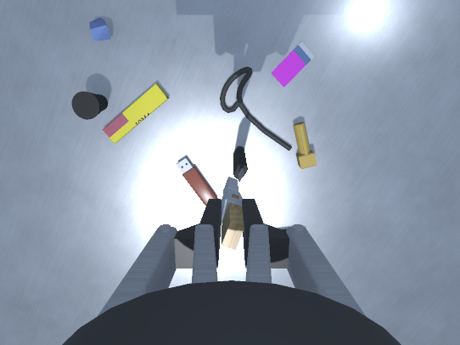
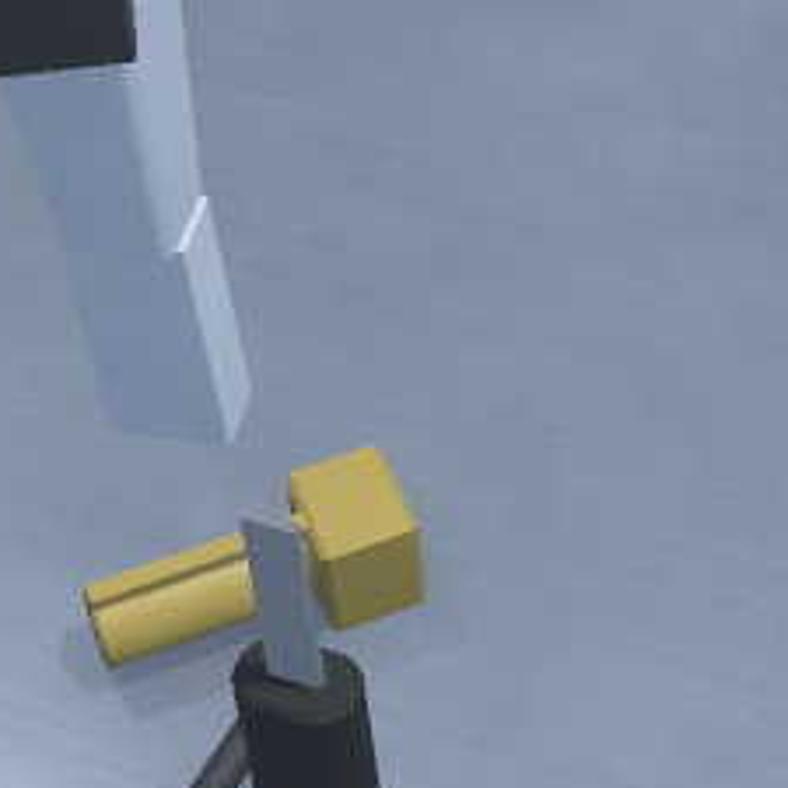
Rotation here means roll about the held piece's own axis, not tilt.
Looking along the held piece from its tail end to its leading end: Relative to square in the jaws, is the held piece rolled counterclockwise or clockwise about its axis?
clockwise
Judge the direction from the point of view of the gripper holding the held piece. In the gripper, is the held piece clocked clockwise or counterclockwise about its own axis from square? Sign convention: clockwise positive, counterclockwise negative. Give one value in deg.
19.6
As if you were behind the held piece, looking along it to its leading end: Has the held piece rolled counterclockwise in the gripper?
no
